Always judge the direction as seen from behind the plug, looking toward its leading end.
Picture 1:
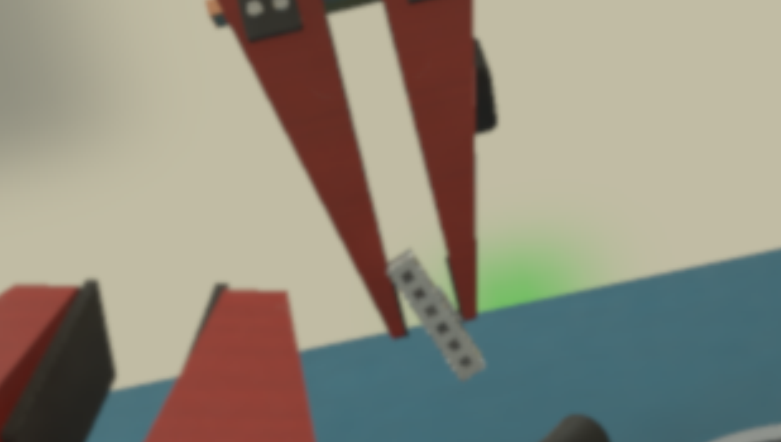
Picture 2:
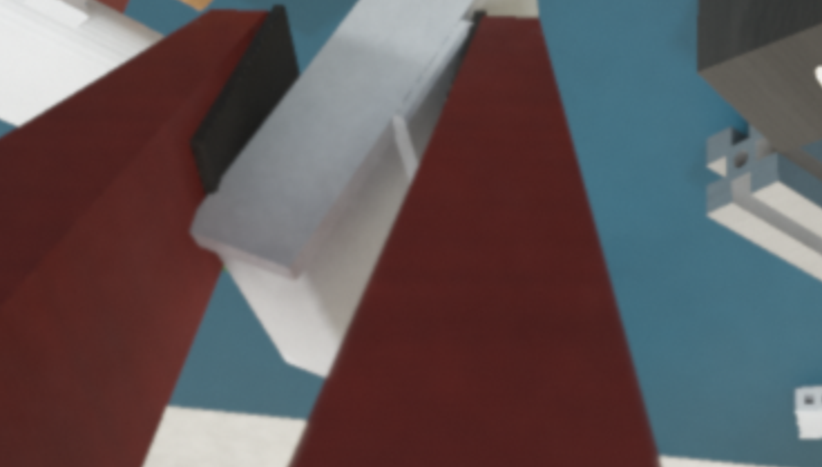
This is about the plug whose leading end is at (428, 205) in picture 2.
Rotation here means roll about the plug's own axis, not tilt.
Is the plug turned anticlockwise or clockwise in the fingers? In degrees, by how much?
19.9° clockwise
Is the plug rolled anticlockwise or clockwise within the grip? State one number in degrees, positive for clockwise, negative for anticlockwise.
+19.9
